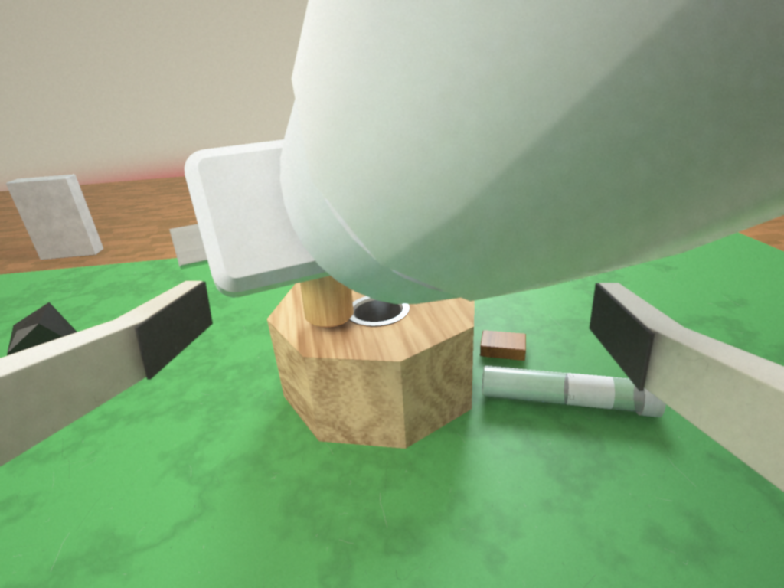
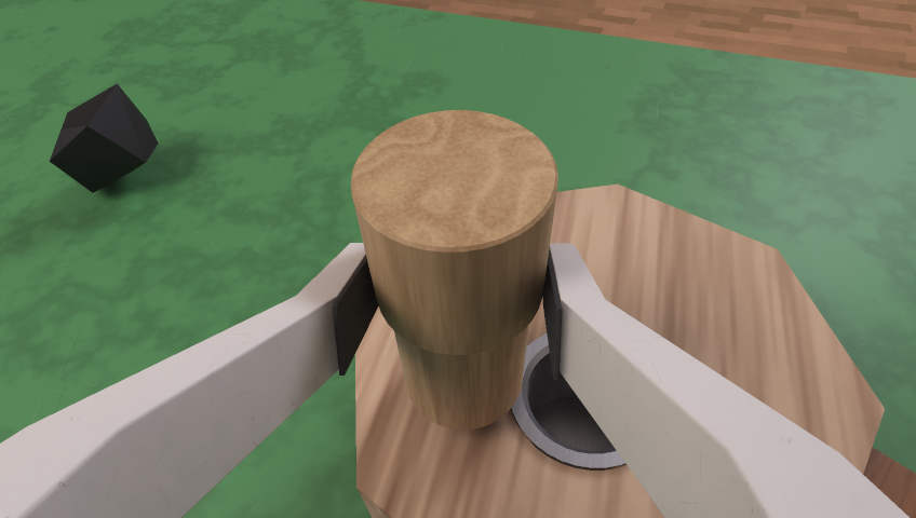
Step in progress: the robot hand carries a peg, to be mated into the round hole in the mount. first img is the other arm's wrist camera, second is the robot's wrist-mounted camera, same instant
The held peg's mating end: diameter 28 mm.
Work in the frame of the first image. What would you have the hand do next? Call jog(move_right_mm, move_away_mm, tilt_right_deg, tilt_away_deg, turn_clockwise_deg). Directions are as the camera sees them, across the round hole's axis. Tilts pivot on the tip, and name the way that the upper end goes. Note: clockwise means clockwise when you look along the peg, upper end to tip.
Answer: jog(28.4, 7.8, -2, 1, 0)
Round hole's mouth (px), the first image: (377, 308)
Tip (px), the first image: (329, 316)
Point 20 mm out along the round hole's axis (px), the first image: (374, 278)
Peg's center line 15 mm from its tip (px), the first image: (327, 293)
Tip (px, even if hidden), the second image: (464, 377)
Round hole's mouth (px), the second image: (586, 391)
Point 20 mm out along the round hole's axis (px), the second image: (597, 345)
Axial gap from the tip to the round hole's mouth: 3.3 mm
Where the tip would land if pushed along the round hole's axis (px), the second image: (464, 384)
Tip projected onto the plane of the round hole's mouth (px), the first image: (330, 321)
